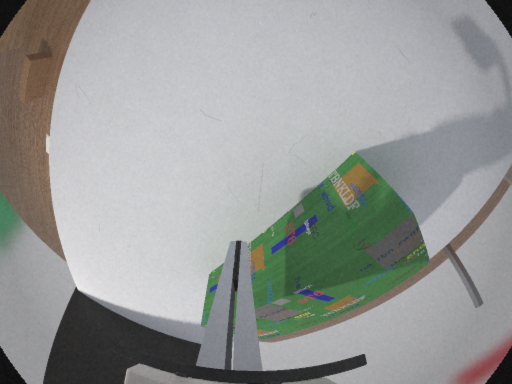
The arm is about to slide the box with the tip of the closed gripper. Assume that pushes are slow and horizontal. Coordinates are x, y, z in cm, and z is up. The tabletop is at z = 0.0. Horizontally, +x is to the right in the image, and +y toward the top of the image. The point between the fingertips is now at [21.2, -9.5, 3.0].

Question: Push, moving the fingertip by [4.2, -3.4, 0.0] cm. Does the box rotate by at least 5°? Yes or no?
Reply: No

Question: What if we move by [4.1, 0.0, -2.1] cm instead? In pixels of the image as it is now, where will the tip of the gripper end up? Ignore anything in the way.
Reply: [297, 224]

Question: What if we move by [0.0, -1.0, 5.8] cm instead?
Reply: [235, 341]

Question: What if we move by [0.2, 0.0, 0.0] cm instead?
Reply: [242, 247]

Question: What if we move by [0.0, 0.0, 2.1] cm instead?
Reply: [237, 275]

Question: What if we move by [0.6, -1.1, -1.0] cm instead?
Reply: [249, 245]

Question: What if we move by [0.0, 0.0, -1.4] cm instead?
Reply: [240, 231]
